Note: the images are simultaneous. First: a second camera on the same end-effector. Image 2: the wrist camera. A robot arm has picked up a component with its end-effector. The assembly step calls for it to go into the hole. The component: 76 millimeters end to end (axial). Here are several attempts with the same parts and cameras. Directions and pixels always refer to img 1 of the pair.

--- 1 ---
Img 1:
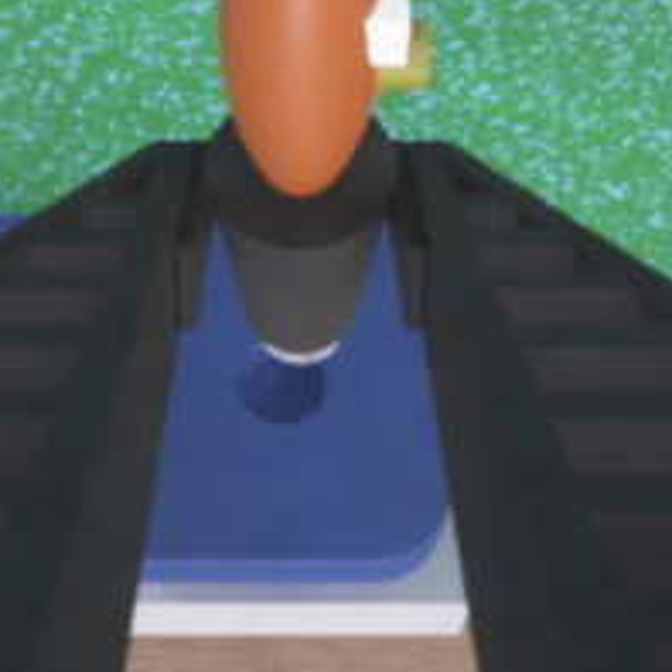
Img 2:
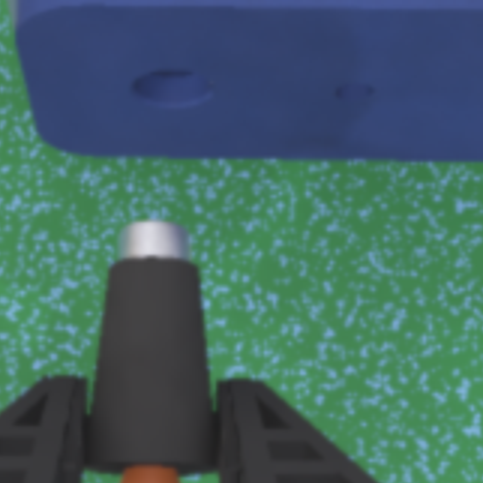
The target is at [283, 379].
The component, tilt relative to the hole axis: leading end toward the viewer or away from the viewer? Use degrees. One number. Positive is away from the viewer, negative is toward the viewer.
0.2
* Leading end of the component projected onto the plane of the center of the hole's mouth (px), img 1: [300, 406]
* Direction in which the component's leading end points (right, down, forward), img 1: [0.00, 0.60, 0.80]
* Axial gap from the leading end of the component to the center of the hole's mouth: 25.4 mm

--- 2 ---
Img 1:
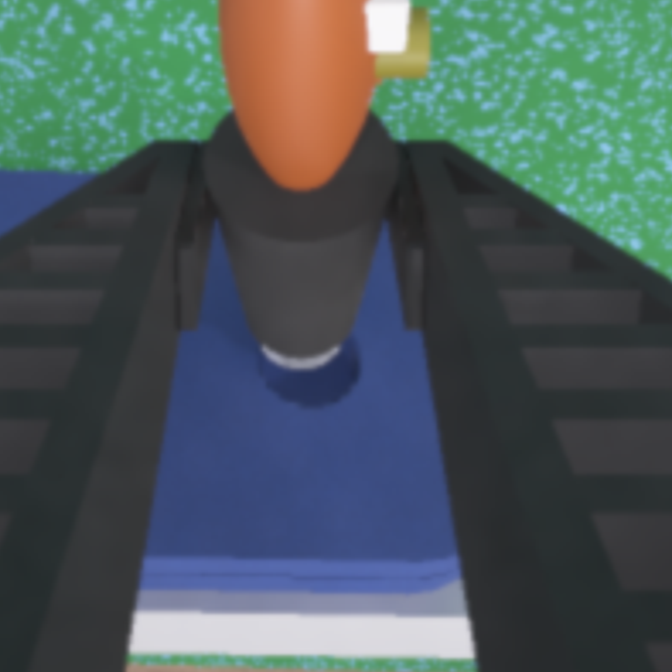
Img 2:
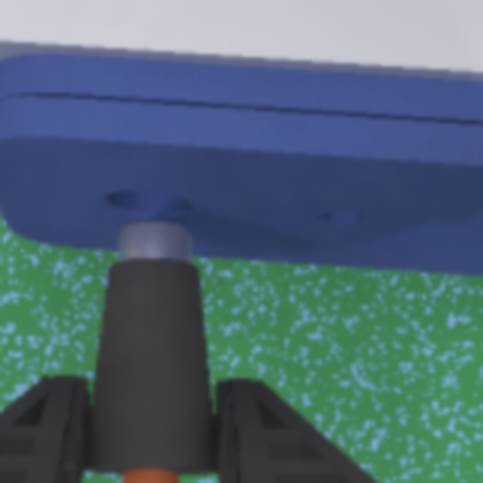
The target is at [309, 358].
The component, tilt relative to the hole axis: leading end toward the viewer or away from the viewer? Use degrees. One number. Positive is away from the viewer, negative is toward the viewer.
0.7
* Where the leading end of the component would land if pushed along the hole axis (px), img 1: [299, 345]
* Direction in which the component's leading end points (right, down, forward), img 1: [0.00, 0.64, 0.77]
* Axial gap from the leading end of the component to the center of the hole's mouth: 3.6 mm

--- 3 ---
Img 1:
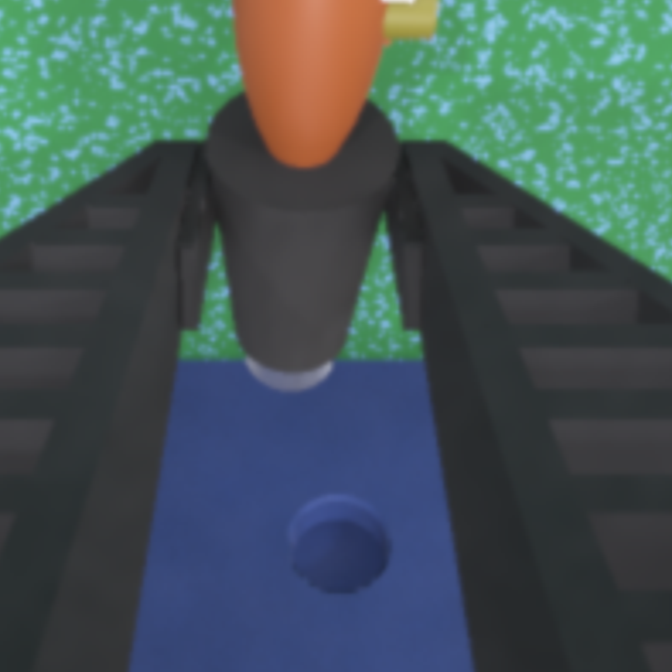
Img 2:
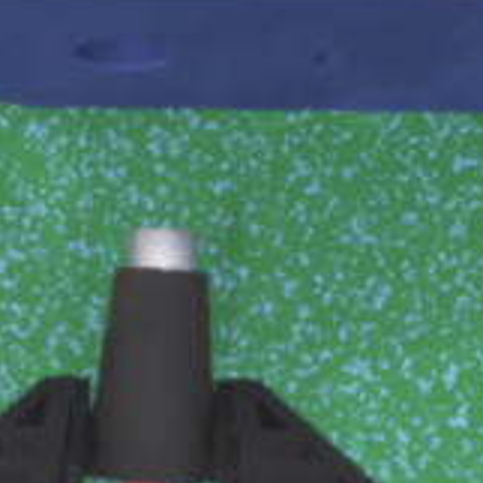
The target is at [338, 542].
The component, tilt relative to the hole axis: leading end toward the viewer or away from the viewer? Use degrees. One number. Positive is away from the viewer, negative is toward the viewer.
-0.8
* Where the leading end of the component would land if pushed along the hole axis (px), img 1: [290, 454]
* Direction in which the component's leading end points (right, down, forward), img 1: [-0.04, 0.75, 0.66]
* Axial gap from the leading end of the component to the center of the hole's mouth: 22.1 mm

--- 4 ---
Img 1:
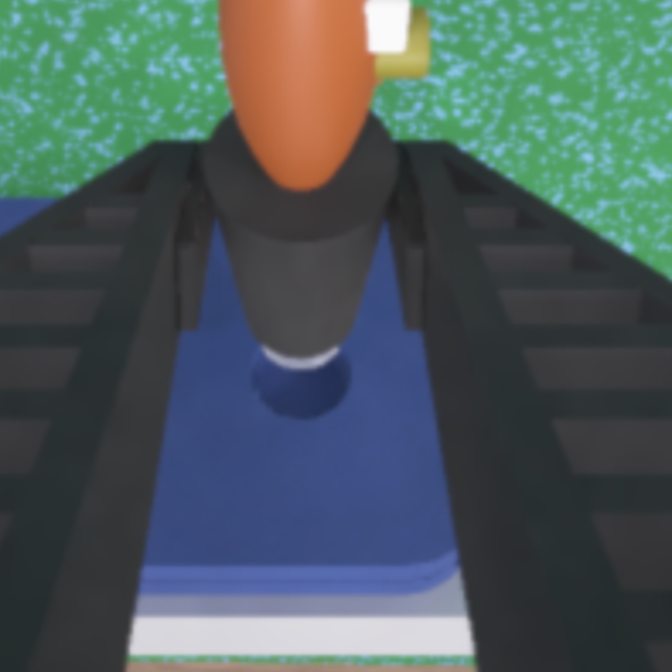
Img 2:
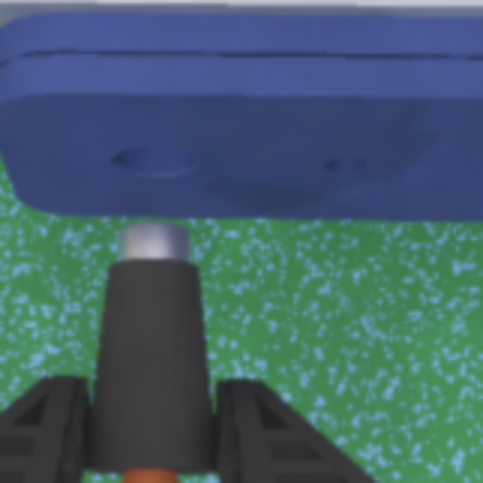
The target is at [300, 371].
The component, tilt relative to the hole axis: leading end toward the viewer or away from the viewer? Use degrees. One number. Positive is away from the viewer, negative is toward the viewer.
0.0
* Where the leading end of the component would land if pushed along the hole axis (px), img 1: [300, 371]
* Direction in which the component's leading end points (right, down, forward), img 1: [0.00, 0.64, 0.77]
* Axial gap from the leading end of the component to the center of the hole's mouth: 10.9 mm
